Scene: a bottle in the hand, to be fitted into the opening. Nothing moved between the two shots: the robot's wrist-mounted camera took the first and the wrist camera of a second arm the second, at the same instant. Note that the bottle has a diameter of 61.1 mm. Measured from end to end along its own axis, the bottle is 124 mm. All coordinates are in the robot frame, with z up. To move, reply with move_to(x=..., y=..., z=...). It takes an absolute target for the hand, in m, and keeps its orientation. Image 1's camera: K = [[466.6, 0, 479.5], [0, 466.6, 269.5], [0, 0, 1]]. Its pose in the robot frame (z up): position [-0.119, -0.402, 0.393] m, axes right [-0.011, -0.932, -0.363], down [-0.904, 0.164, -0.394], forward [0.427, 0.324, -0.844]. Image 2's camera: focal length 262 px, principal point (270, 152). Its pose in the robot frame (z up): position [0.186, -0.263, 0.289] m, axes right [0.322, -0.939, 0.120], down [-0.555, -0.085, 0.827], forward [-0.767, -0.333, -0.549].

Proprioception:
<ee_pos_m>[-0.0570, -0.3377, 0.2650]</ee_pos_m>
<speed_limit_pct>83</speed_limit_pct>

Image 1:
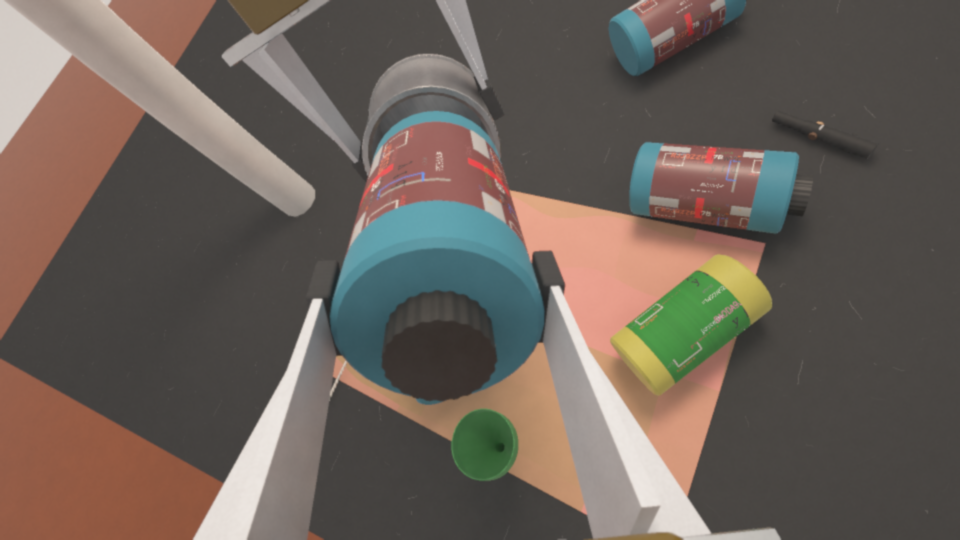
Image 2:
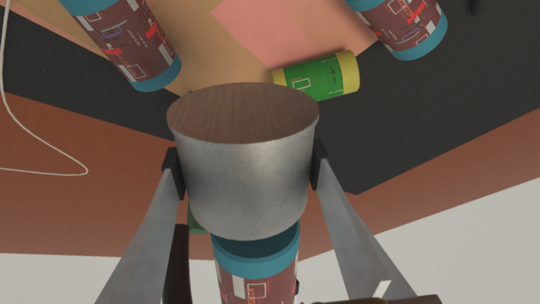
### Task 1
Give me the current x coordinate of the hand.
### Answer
-0.0570 m
